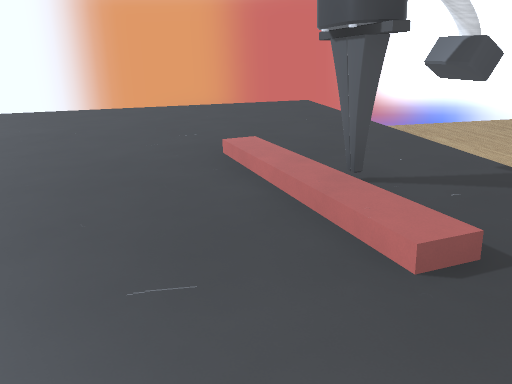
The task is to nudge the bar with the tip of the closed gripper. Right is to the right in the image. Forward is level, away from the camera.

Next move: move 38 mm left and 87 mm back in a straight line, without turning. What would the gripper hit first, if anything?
The bar
